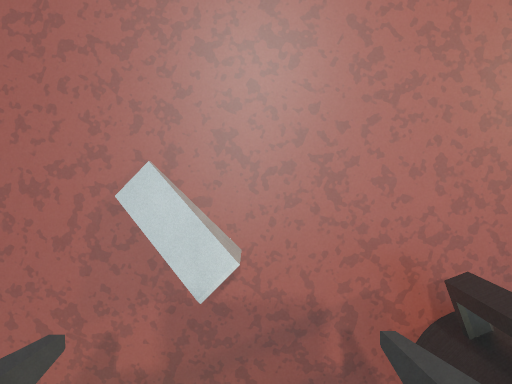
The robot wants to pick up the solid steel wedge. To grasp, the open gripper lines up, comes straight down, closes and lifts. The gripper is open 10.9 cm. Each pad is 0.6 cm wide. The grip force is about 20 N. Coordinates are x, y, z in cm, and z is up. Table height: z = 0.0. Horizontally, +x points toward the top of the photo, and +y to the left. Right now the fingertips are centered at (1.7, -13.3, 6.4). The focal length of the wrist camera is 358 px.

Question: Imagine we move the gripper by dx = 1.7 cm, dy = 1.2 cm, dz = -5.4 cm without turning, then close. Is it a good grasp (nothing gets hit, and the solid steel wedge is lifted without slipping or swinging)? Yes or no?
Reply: Yes

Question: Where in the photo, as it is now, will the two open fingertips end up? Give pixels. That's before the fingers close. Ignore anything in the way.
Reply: (96, 255) and (318, 253)

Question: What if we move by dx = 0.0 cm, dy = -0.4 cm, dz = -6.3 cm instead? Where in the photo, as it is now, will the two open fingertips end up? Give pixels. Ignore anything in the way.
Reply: (136, 283) and (345, 281)

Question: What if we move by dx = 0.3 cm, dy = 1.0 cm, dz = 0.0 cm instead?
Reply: (36, 332) and (352, 329)

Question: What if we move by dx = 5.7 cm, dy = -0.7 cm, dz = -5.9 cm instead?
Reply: (136, 174) and (354, 173)

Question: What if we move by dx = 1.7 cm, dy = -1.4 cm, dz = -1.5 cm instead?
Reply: (120, 280) and (403, 277)

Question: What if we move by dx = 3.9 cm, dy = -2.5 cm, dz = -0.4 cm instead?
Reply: (139, 226) and (449, 224)

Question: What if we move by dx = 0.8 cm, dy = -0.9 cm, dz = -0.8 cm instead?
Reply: (101, 310) and (398, 307)
